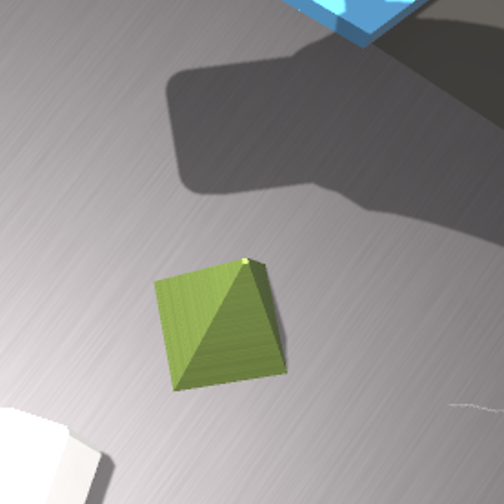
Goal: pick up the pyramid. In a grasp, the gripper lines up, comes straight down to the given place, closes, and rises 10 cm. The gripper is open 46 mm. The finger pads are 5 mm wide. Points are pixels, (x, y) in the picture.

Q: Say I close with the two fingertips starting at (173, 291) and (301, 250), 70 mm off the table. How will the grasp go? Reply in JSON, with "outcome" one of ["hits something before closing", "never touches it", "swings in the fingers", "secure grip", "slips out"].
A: {"outcome": "secure grip"}
